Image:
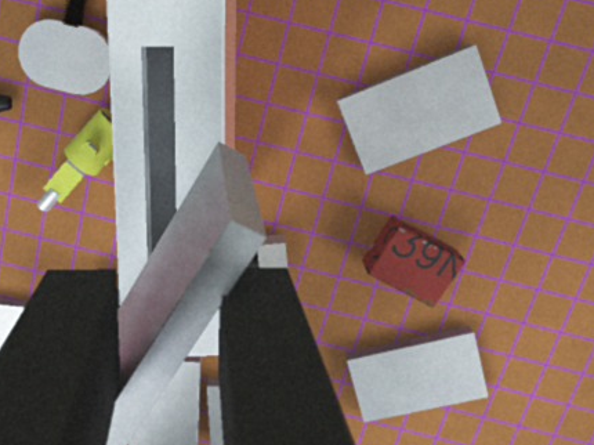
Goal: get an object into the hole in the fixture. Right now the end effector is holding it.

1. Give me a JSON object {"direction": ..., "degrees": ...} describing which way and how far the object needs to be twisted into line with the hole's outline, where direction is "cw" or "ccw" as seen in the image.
{"direction": "ccw", "degrees": 29}
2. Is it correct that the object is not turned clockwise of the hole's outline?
No
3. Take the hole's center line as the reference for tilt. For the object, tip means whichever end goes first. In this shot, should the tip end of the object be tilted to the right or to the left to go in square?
It should be tilted to the right.
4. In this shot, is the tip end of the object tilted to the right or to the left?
It's tilted to the left.
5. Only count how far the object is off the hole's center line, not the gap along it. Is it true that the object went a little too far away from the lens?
Yes
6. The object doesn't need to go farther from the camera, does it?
No, it doesn't.
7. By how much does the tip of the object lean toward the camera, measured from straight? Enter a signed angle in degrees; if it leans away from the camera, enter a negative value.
8°
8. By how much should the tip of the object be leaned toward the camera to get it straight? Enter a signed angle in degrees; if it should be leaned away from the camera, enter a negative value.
-8°
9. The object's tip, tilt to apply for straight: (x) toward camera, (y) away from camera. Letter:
y
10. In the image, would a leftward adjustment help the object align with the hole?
Yes
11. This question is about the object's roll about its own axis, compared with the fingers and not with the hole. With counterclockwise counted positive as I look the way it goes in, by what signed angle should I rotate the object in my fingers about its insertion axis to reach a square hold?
29°
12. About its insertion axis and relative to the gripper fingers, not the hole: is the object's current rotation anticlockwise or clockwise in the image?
clockwise
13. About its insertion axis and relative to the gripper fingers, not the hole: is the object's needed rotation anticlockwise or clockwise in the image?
anticlockwise
